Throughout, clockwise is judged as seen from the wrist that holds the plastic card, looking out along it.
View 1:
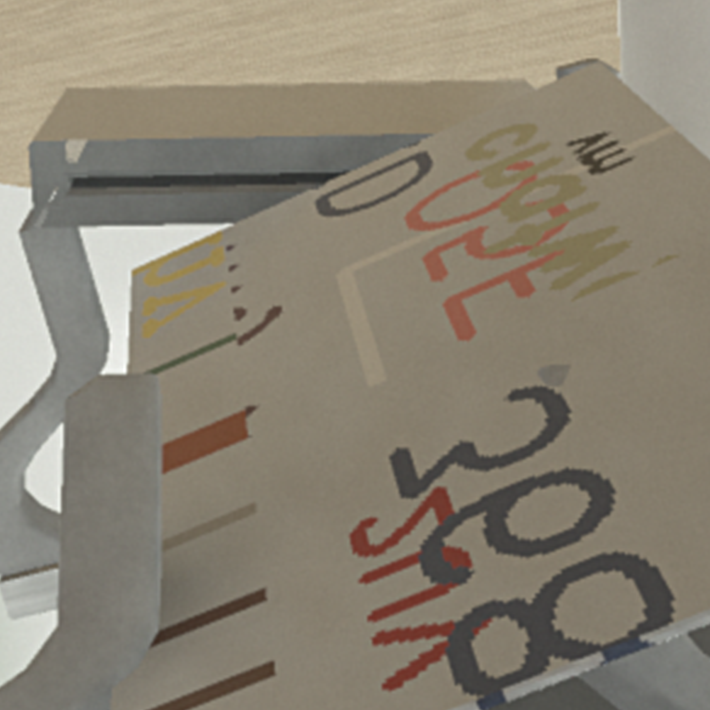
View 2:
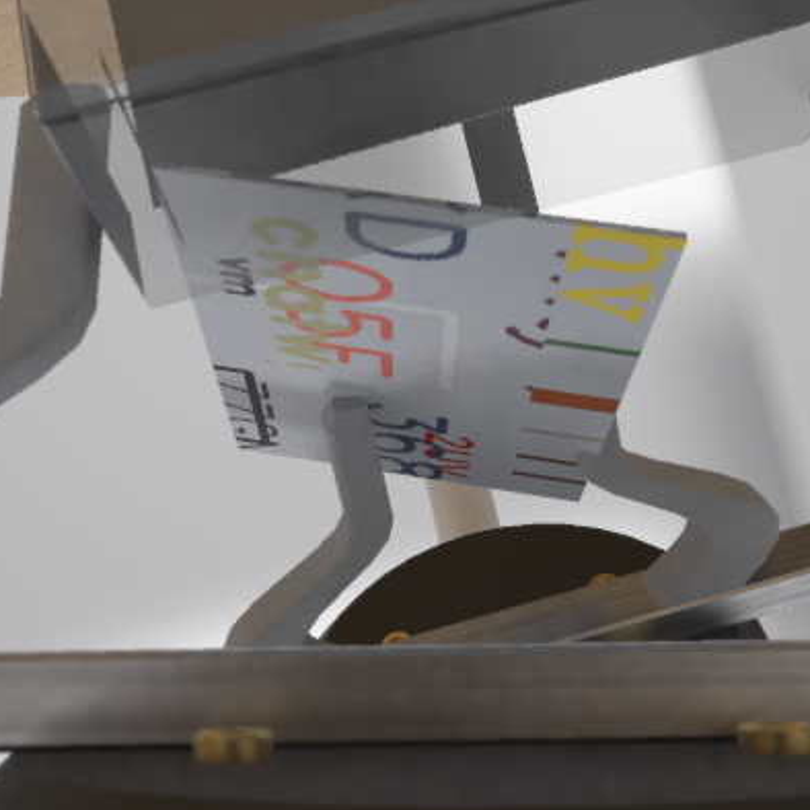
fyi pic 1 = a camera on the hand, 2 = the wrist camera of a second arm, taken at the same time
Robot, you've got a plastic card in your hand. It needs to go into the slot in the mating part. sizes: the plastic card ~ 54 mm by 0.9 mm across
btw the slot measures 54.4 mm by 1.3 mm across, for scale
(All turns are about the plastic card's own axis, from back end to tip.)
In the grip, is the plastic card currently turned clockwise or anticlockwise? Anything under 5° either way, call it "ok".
Anticlockwise
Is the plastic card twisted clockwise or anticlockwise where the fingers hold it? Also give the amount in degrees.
23° anticlockwise
